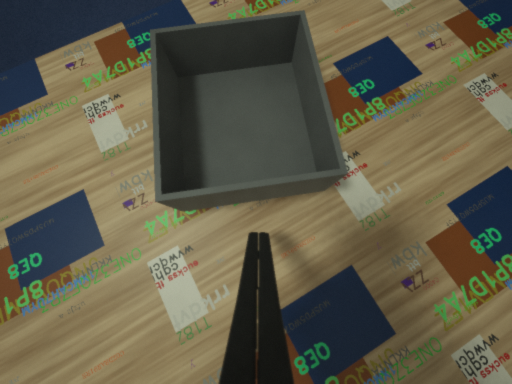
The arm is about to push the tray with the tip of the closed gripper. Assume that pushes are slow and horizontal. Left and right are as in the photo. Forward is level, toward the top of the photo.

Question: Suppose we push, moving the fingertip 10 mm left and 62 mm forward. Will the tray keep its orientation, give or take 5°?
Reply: Yes.

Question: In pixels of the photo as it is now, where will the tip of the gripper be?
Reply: [245, 146]

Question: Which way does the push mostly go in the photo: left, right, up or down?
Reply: up

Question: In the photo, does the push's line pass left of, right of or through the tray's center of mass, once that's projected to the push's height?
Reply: Through it
